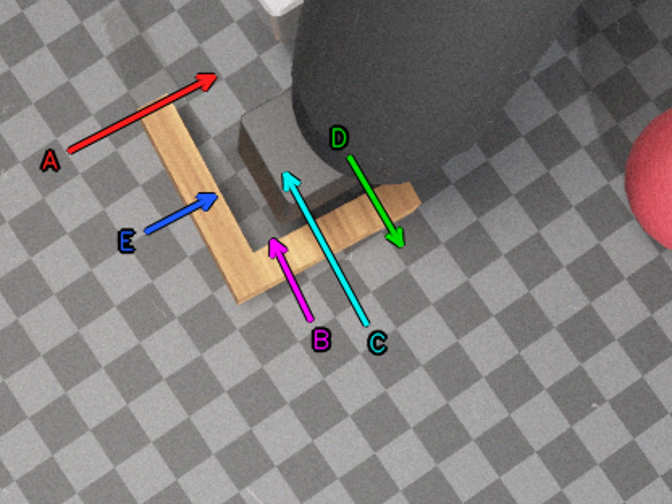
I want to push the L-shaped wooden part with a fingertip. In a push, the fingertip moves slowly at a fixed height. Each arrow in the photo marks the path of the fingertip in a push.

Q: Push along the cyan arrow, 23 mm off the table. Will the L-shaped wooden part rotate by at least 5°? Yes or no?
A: Yes
